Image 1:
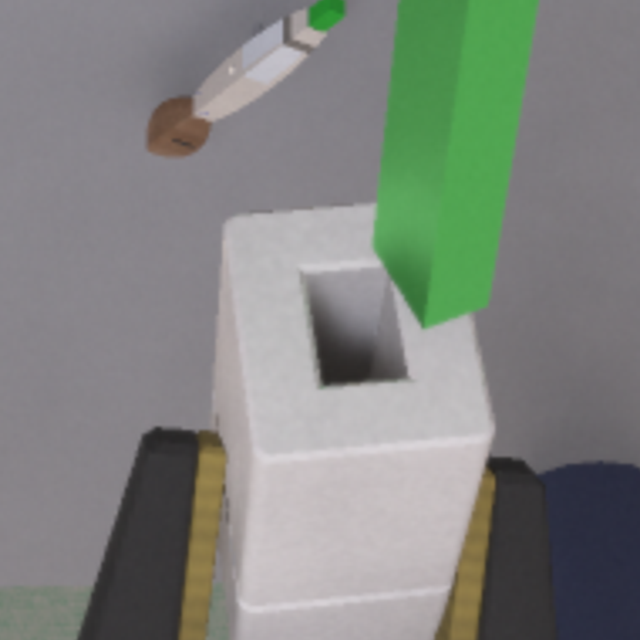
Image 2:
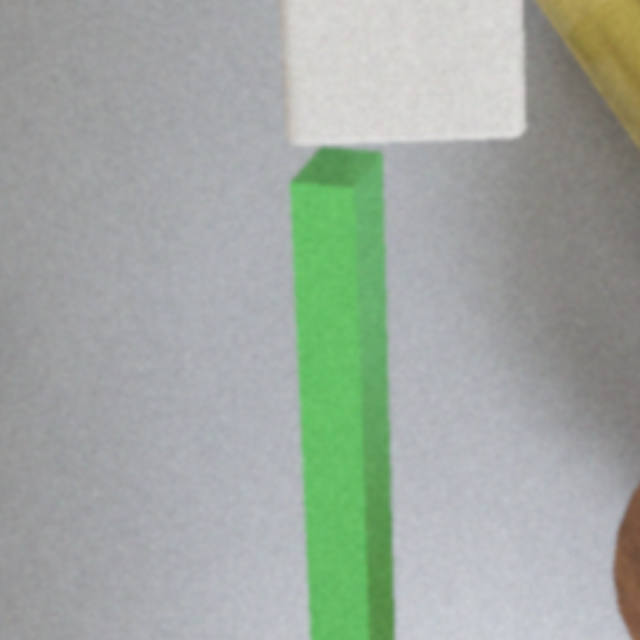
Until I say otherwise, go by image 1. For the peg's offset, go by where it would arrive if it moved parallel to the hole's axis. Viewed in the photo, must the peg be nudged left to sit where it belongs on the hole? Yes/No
Yes
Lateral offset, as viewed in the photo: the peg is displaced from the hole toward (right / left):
Right
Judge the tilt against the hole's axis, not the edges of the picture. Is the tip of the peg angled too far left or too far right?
Too far right
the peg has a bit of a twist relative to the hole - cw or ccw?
ccw
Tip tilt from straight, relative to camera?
8° toward the camera.
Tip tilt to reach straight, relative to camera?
8° away from the camera.
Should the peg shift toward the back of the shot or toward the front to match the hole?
Toward the front
